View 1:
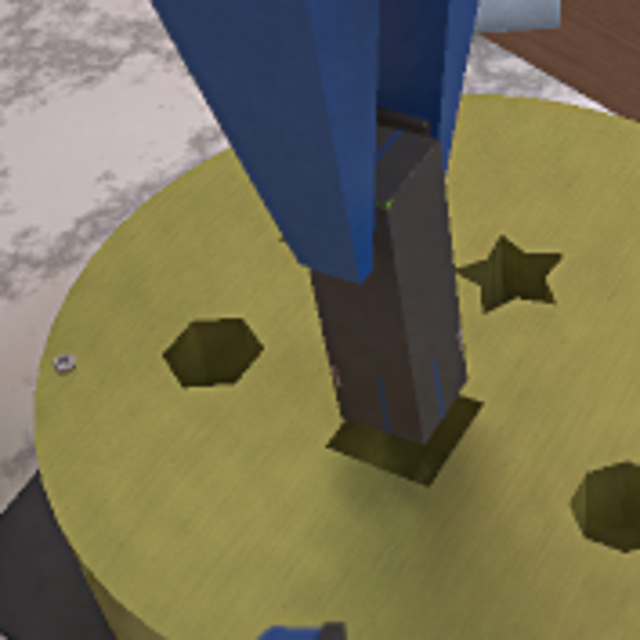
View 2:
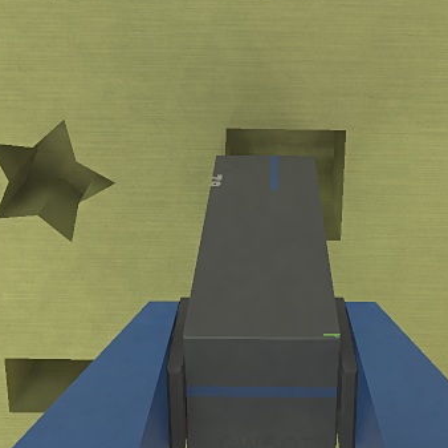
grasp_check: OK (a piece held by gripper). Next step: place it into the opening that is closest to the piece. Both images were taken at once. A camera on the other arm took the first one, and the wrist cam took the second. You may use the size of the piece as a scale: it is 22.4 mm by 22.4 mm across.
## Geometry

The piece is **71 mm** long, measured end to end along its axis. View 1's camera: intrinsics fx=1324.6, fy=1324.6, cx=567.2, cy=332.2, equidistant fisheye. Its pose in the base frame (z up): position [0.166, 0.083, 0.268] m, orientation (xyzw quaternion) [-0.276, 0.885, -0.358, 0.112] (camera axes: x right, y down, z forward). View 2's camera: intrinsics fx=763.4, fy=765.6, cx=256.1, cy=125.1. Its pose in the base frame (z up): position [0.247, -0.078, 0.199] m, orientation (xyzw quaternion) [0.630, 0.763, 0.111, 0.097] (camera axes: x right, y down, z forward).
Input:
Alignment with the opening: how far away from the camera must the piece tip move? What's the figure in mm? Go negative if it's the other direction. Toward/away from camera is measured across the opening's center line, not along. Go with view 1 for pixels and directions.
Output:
-5.1
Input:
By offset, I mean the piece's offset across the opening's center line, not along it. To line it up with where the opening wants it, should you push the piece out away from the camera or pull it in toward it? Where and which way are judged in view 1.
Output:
Pull in
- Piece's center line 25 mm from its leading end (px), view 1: (392, 323)
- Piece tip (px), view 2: (265, 200)
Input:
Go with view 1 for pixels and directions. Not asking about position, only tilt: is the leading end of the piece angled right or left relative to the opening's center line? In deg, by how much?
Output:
1° right
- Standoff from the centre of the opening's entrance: 3.3 mm
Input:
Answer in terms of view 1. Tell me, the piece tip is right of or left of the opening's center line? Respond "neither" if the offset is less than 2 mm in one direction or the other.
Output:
neither
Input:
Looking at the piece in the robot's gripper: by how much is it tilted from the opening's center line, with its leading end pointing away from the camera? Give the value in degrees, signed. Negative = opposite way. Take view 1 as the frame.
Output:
-2
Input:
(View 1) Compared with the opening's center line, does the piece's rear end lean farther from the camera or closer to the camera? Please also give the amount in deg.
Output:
2° farther
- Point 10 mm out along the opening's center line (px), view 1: (401, 397)
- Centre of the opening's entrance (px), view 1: (405, 425)
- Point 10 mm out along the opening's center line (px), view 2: (285, 202)
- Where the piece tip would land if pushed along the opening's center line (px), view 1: (406, 408)
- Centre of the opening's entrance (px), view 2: (284, 185)
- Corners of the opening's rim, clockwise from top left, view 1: (383, 367), (484, 403), (429, 487), (324, 447)
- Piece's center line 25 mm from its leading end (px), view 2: (264, 251)
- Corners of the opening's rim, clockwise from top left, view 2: (225, 128), (346, 130), (340, 240), (225, 238)
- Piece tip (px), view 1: (404, 399)
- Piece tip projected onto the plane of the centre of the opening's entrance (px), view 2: (265, 194)
